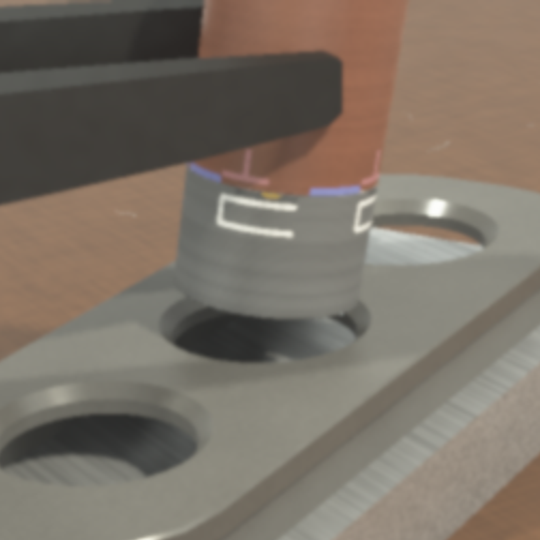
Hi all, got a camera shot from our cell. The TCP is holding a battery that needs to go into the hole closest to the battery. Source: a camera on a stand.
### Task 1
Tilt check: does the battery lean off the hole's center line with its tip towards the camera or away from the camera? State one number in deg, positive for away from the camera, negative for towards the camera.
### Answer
-5
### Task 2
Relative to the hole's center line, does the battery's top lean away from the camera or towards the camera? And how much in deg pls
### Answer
5° away
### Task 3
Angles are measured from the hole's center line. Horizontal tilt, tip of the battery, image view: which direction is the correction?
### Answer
Right
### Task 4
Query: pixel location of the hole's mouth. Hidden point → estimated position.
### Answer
(264, 319)
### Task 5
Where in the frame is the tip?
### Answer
(265, 291)
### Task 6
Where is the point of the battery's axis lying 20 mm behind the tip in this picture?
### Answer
(285, 147)
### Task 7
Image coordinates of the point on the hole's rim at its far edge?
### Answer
(263, 285)
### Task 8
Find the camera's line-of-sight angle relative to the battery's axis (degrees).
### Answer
73
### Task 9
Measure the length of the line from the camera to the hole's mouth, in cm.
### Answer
24.4 cm
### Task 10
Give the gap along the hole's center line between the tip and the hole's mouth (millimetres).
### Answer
5
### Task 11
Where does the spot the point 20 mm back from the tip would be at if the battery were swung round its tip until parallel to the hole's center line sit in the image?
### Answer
(264, 150)
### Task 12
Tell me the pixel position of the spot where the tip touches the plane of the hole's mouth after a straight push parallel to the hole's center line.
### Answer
(265, 322)
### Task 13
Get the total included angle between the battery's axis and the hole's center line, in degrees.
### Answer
9
